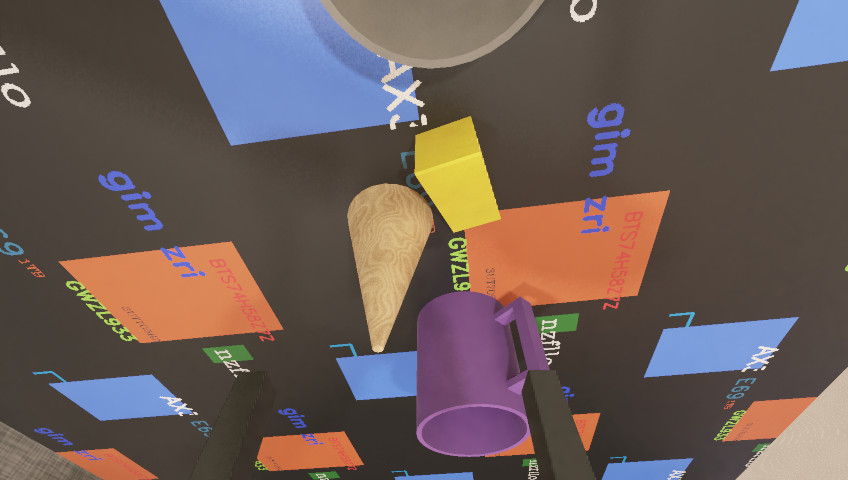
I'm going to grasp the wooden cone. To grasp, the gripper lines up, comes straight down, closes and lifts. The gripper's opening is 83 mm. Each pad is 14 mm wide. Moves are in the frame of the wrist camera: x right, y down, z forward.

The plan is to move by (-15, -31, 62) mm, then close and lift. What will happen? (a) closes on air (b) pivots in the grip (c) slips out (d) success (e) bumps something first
a

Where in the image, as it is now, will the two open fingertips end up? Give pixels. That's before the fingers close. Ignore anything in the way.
(291, 272) and (461, 272)
